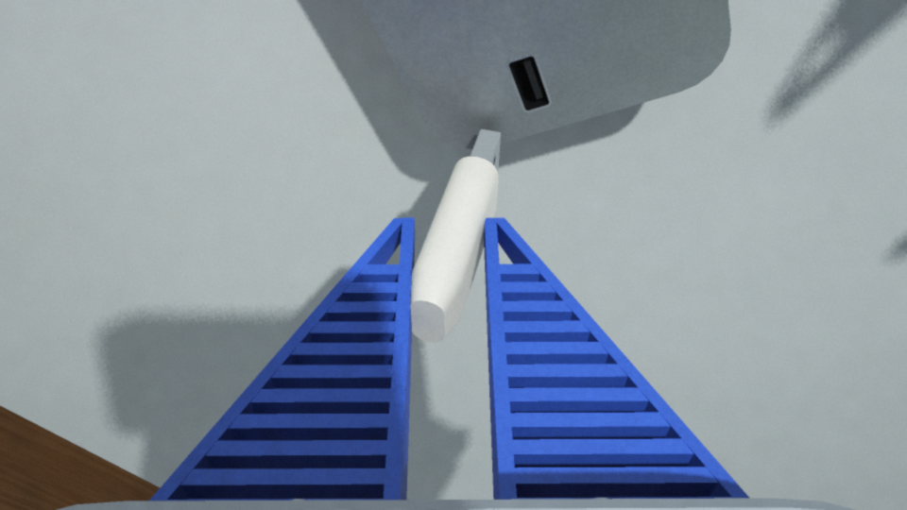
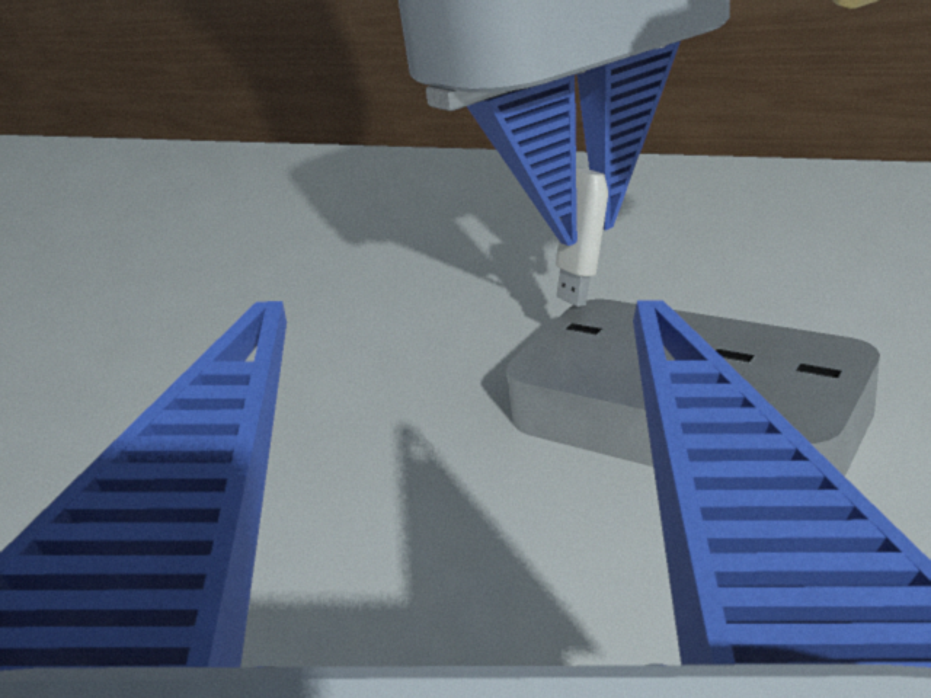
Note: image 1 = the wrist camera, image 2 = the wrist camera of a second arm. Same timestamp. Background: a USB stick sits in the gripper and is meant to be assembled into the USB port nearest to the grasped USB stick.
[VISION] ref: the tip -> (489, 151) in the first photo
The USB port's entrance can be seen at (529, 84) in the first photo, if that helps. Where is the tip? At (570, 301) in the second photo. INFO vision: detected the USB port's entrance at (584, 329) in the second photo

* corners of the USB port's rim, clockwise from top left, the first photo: (507, 63), (533, 55), (550, 104), (525, 111)
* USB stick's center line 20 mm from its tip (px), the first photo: (467, 213)
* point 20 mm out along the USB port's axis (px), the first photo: (537, 148)
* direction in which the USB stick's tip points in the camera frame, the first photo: [0.26, -0.72, 0.65]
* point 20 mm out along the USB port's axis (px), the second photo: (579, 278)
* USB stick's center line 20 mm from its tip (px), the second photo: (578, 249)
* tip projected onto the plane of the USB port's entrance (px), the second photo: (571, 308)
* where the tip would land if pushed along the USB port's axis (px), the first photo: (489, 142)
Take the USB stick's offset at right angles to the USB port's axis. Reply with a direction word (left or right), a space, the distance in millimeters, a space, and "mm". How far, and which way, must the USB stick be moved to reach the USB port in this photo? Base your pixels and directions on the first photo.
right 9.7 mm
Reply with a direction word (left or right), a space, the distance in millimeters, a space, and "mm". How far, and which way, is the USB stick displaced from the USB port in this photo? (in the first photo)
left 9.7 mm
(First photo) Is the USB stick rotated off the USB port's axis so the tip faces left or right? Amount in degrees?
right, 15°
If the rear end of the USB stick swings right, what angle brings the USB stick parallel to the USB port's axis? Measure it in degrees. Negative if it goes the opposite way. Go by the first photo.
15
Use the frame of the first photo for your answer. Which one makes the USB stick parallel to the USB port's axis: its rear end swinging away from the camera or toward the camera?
away
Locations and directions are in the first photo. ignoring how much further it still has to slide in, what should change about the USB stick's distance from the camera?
make it closer
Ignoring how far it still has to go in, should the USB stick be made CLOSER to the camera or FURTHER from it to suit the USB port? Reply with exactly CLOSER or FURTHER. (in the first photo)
CLOSER
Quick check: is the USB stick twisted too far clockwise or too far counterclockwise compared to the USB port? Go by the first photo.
clockwise
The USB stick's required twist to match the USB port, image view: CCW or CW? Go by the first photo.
CCW
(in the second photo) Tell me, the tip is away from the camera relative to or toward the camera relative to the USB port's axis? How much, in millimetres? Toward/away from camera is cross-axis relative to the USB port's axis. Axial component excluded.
away, 16.9 mm
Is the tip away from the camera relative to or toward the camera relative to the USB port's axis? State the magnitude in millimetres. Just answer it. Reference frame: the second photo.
away, 16.9 mm
